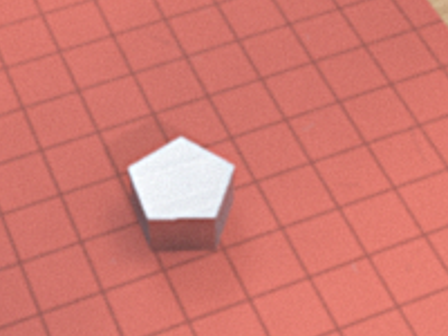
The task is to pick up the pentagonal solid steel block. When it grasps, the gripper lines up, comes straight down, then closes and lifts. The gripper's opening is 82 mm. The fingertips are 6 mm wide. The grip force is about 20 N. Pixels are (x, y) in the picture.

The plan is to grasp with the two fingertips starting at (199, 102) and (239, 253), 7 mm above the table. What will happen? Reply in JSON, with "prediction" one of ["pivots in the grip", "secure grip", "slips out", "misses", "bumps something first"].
{"prediction": "slips out"}
